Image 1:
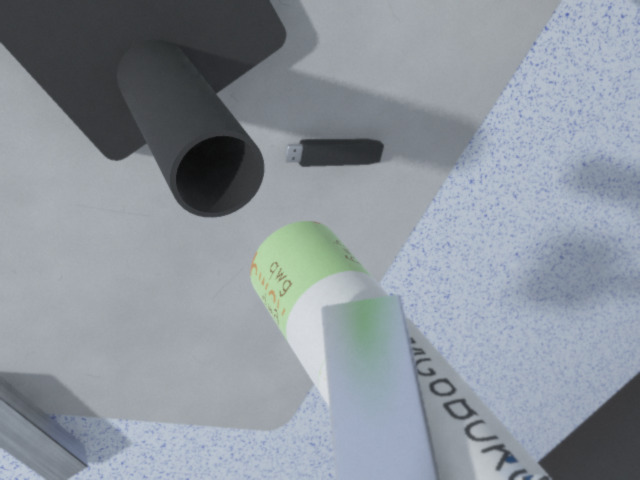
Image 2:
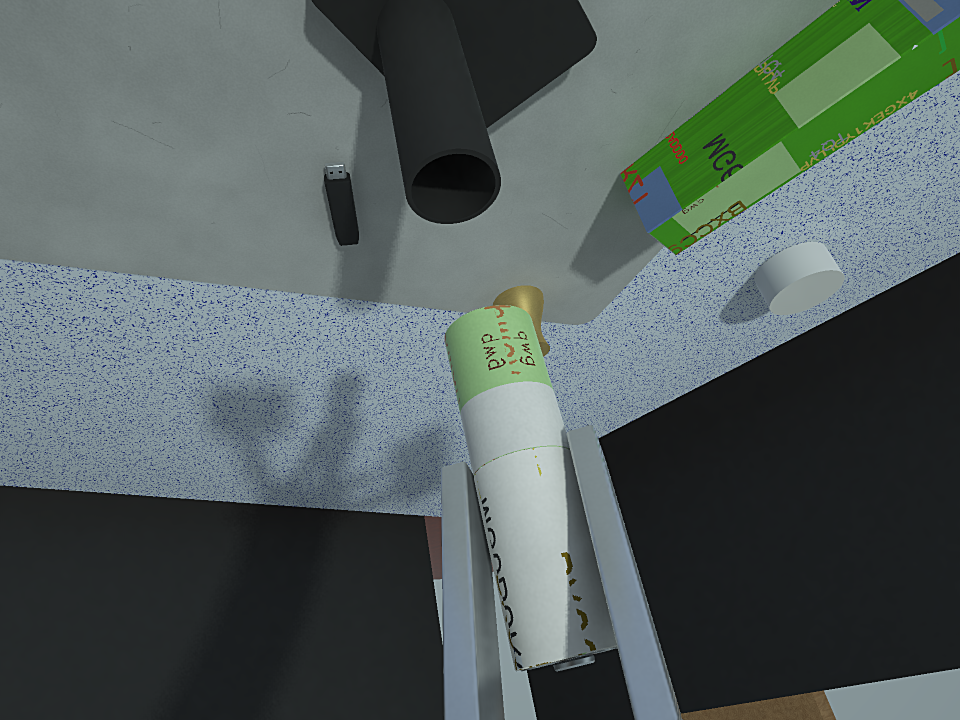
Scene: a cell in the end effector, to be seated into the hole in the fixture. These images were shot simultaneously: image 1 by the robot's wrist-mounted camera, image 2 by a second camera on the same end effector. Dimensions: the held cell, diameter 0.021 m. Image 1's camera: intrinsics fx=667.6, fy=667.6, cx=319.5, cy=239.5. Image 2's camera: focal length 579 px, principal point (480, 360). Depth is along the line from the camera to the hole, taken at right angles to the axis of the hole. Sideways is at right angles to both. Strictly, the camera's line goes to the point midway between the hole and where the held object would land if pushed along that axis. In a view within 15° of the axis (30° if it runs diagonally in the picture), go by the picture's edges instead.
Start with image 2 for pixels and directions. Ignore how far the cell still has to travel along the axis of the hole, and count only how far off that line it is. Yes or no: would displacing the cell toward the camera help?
Yes
